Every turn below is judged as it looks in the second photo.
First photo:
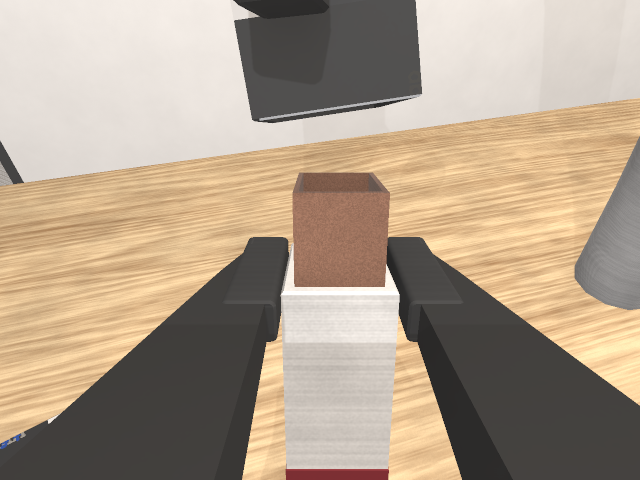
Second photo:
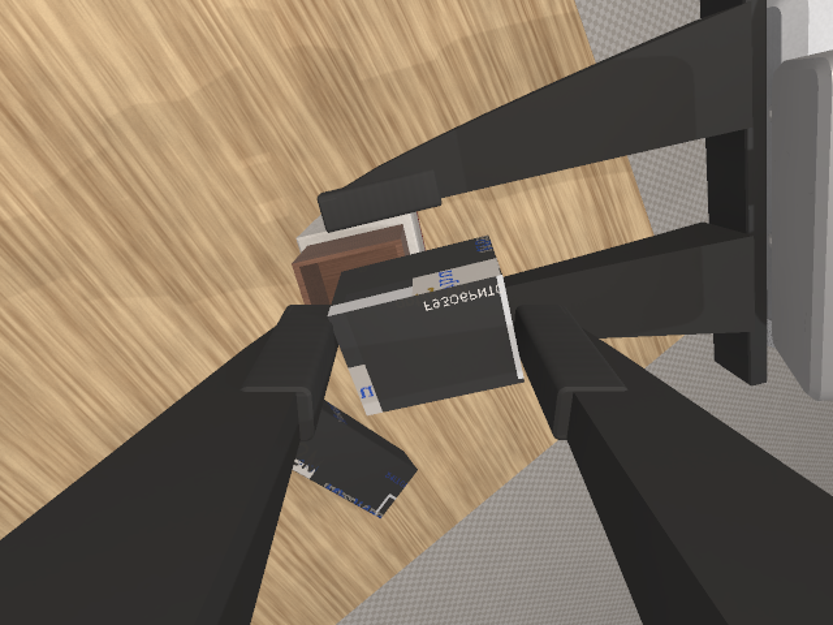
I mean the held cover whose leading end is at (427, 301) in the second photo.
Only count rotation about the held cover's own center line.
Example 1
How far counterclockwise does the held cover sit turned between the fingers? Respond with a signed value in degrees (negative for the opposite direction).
16

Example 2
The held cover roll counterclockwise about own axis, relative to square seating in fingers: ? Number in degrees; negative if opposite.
16
